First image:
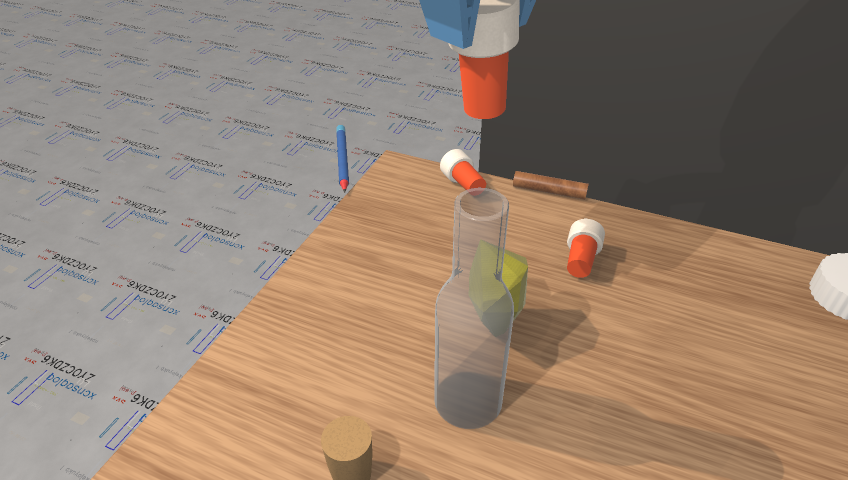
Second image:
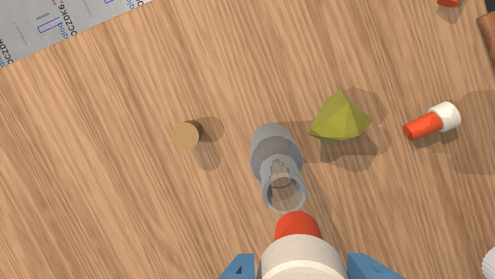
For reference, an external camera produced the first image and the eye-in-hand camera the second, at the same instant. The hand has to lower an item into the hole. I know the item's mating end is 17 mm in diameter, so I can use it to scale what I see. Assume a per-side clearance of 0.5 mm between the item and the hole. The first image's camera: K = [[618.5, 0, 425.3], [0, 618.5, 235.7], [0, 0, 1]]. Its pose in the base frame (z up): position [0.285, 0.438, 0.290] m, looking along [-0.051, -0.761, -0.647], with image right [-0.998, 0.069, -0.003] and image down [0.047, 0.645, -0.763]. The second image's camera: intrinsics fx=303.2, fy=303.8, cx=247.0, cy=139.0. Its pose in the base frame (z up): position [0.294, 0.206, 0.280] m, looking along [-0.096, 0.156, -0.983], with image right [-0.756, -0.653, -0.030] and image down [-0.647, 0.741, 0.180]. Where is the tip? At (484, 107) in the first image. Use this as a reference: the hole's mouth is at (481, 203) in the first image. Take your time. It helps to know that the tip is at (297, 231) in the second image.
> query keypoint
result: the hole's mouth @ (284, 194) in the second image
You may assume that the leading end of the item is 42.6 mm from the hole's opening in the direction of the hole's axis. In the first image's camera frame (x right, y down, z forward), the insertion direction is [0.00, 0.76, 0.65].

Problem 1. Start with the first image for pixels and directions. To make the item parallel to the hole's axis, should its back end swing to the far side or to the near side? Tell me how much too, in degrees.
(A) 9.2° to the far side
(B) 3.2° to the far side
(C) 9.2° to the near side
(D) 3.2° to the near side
B

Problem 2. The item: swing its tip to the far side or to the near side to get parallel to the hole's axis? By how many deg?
Near side, 3.2°

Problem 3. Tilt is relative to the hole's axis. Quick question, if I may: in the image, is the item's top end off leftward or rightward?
It is off 4.3° leftward.

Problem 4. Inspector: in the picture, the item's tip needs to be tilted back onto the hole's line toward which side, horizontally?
Left

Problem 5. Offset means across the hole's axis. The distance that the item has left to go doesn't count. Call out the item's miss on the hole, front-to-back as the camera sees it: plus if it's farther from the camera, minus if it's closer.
+2 mm

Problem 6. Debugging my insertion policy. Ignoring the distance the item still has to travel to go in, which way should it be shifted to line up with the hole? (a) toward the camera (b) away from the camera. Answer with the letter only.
a

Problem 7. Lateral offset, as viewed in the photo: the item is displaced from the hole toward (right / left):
Left

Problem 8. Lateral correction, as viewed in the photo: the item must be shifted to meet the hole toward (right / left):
Right
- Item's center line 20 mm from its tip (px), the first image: (483, 57)
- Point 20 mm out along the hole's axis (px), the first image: (484, 162)
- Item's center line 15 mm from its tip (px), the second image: (299, 253)
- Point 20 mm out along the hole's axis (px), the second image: (288, 210)
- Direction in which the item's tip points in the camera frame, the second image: [0.12, -0.16, 0.98]
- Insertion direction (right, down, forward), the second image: [0.03, -0.18, 0.98]
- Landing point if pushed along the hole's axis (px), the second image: (285, 190)
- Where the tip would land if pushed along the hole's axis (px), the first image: (478, 200)
